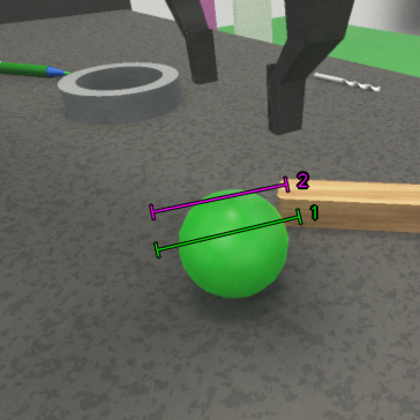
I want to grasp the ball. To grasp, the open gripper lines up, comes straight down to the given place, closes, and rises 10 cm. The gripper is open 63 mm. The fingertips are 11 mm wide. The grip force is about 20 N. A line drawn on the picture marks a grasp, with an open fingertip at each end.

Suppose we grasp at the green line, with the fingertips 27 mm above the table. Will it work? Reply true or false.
true
